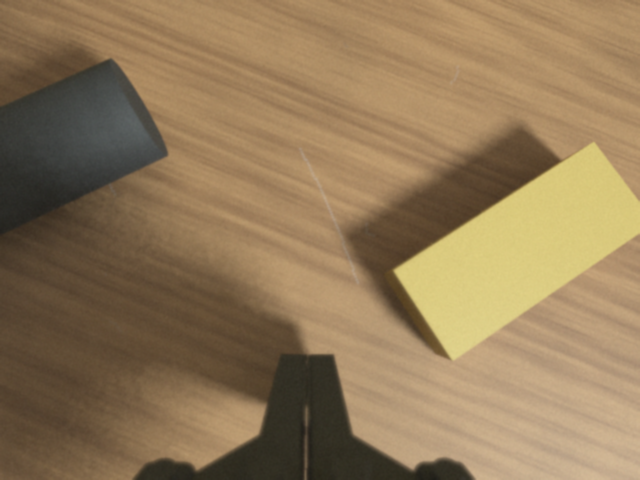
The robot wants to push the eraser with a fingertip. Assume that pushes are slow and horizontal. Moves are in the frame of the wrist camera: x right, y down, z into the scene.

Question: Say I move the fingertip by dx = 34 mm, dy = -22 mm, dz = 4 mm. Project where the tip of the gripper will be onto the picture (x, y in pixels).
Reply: (446, 291)

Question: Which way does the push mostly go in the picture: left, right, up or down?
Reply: right

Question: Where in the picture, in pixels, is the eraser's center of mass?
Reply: (513, 249)

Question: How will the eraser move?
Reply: It slides along with almost no turn.

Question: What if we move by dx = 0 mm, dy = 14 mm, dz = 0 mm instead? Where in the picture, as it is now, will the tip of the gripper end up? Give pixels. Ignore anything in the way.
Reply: (306, 443)
